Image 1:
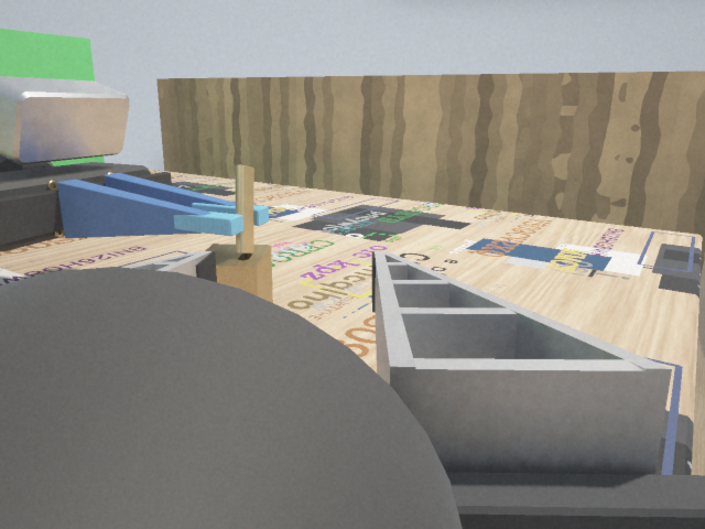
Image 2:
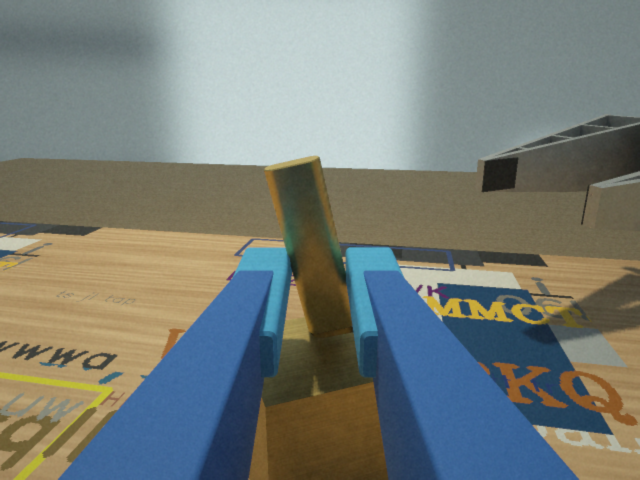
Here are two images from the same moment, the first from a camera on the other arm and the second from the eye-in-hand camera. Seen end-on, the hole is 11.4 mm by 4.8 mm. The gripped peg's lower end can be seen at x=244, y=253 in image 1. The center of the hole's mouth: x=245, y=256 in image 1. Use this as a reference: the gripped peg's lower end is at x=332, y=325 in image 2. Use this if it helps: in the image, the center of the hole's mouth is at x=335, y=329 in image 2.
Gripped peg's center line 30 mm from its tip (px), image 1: x=244, y=182
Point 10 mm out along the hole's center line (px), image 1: x=244, y=233
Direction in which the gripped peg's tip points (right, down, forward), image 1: [-0.01, 1.00, 0.05]
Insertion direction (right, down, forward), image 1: [-0.02, 0.96, 0.29]
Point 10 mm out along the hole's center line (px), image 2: x=336, y=287
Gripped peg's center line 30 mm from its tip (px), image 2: x=300, y=197
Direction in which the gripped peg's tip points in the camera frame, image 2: [0.22, 0.89, 0.39]
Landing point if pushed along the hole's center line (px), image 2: x=332, y=330
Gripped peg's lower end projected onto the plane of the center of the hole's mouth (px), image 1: x=244, y=256
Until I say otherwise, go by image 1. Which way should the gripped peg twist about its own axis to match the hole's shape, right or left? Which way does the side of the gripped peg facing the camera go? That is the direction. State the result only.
Right
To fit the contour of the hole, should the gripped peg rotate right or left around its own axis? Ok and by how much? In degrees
Right, 20°
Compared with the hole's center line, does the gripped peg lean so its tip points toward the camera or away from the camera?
Toward
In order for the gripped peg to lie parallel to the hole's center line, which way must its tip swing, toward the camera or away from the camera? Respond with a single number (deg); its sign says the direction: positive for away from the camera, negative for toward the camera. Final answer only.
14
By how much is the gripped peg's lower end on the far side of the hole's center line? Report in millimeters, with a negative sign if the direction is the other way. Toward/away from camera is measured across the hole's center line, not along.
0.9
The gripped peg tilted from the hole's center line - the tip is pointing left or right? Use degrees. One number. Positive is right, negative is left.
-2
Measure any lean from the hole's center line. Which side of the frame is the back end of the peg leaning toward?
Right
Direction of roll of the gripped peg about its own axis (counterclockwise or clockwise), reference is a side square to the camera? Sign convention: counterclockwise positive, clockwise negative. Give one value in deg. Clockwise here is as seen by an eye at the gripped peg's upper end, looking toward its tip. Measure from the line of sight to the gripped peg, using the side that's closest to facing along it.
-33
